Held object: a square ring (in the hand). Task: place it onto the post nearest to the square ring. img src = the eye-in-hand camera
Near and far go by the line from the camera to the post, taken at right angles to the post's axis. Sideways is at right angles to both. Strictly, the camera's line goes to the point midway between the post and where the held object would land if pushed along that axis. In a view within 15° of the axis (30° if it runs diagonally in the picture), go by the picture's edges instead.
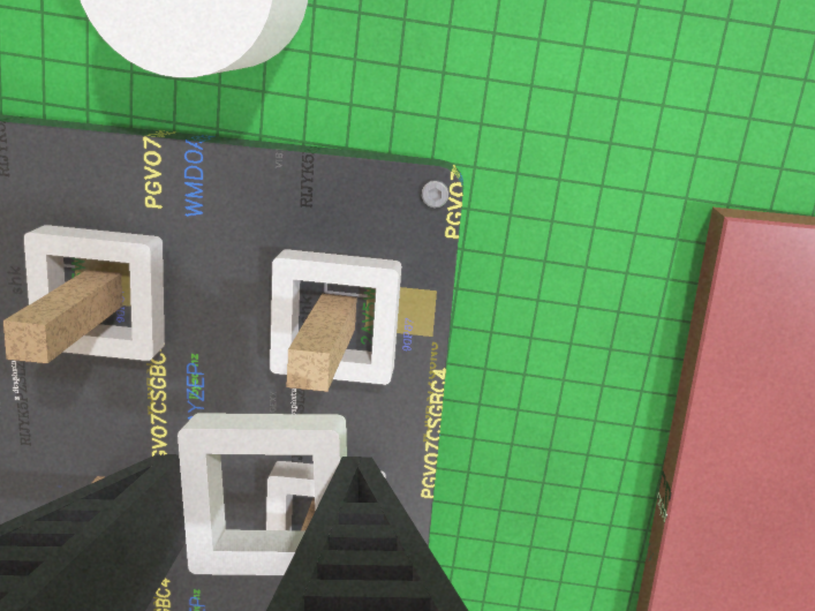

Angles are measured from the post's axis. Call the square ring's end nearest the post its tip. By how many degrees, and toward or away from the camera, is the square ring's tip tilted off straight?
5 degrees, away from the camera.
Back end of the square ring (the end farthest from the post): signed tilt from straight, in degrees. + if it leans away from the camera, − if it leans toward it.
-5°
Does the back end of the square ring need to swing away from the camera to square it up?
Yes
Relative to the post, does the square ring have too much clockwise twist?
No.
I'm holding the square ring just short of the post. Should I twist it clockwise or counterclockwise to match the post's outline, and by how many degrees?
Clockwise, 5 degrees.
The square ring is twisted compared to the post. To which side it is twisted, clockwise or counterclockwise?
Counterclockwise
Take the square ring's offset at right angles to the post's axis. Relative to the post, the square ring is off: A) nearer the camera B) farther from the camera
B
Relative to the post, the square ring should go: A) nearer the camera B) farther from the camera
A
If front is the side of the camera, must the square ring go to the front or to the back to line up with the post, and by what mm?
To the front, 15 mm.
